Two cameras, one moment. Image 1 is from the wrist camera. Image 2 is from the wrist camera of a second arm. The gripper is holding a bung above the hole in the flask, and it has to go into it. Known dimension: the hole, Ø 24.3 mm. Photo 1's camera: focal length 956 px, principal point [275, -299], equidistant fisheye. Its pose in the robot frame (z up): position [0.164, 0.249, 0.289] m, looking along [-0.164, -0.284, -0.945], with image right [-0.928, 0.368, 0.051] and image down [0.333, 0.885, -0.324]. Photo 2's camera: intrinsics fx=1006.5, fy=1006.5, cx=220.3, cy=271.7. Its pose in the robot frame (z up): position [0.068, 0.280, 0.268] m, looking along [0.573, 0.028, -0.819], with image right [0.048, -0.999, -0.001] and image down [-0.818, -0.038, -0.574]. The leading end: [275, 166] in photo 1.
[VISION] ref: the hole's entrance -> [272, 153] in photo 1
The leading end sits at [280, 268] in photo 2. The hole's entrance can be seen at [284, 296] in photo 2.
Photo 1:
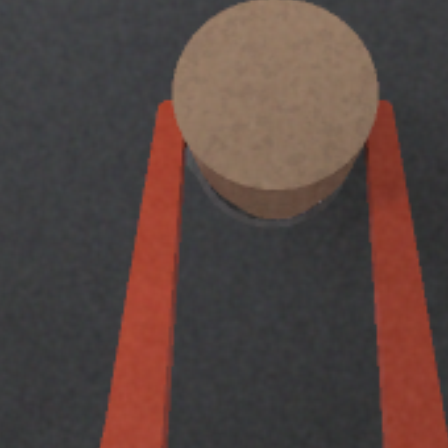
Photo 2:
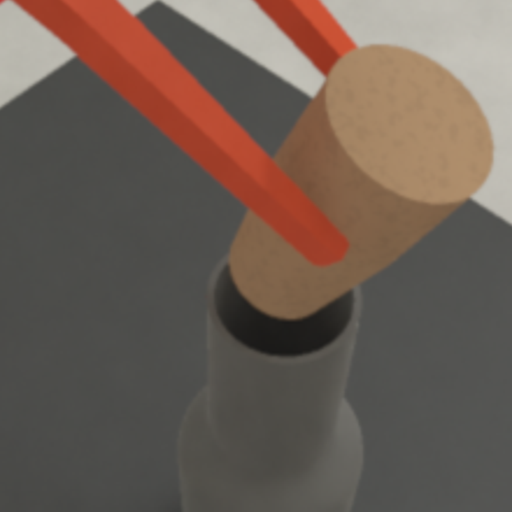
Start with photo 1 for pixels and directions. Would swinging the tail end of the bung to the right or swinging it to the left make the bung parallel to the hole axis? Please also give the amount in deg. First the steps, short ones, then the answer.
Leading end at [275, 166]
30 mm back along its center line: [275, 118]
If it were straight, that would be at [286, 199]
The difference has a component of 10.7 px to the left
At about 7.57 px/mm, that's 10.7 / 7.57 = 1.4 mm
Its tail end leans asin(1.4 / 30) = 3° that way, so its leading end points to the right
=> 3° right
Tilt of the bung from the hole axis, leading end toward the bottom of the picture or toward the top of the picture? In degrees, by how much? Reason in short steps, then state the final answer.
Leading end at [275, 166]
30 mm back along its center line: [275, 118]
If it were straight, that would be at [286, 199]
The difference has a component of 78.9 px toward the top of the picture
At about 7.22 px/mm, that's 78.9 / 7.22 = 10.9 mm
Its tail end leans asin(10.9 / 30) = 21° that way, so its leading end points toward the bottom of the picture
=> 21° down
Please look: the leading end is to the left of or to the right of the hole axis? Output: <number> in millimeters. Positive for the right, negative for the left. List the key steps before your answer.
Leading end at [275, 166], hole at [272, 153]
Gap along the axis ≈ 7.7 mm
Pushed straight in, it lands at [273, 159]
Its miss has a component of 0.5 px to the right
Scale that way ≈ 5.9 px/mm
Offset = 0.5 / 5.9 = 0.1 mm
=> 0.1
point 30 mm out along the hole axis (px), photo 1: [282, 182]
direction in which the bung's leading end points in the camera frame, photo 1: [0.00, 0.65, 0.76]
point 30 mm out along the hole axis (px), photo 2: [294, 184]
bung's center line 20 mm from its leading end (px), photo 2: [333, 209]
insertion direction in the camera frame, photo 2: [0.00, 0.57, 0.82]
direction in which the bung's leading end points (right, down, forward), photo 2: [-0.35, 0.45, 0.82]
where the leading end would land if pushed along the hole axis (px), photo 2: [278, 294]
